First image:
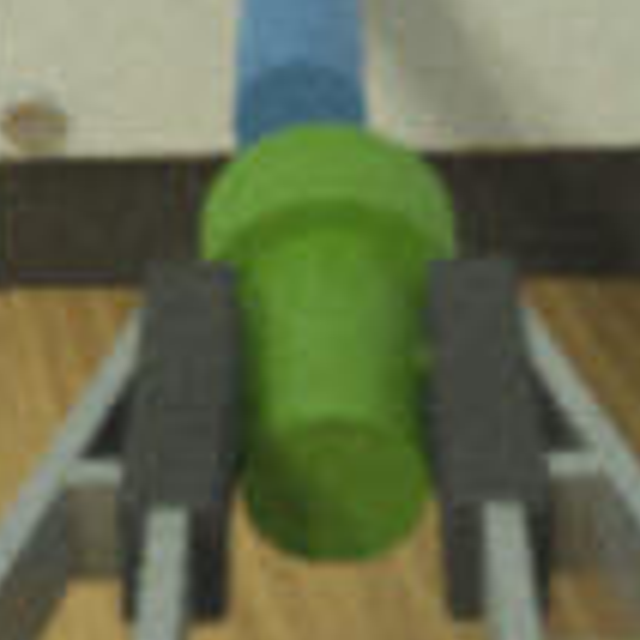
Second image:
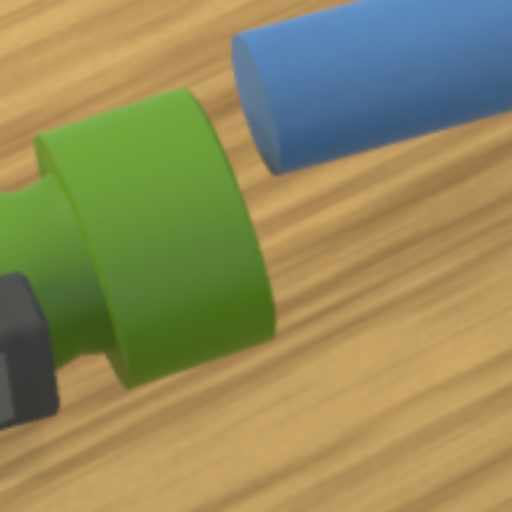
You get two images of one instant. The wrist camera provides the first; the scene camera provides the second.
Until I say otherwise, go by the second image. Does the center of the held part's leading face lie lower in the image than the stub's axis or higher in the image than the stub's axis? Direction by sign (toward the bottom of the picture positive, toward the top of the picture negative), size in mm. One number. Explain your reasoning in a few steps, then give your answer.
Leading end at (229, 213), stub at (255, 105)
Gap along the axis ≈ 3.3 mm
Pushed straight on, it lands at (274, 201)
Its miss has a component of 97.3 px toward the bottom of the picture
Scale that way ≈ 14.38 px/mm
Offset = 97.3 / 14.38 = 6.8 mm
Answer: 6.8

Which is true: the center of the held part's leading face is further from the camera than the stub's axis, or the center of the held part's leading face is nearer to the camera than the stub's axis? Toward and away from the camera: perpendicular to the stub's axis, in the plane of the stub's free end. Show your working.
The second image: leading end at (229, 213), stub at (255, 105)
The first image: leading end at (327, 229), stub at (300, 122)
Let g be the gap along the axis, d the offset away from the second image's camera, and s the offset downward in the second image
s ≈ 6.8 mm
In the second image it looks 3.9 mm out along the axis: 0.98 g + 0.19 d = 3.9
In the first image it looks 2.1 mm across the axis (right is positive): -0.73 d + 0.69 s = 2.1
Solving: g = 3.3 mm, d = 3.6 mm
Answer: further
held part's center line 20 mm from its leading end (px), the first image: (332, 386)
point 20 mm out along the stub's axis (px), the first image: (299, 252)
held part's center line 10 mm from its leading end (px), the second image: (93, 259)
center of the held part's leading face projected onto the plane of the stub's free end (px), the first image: (326, 209)
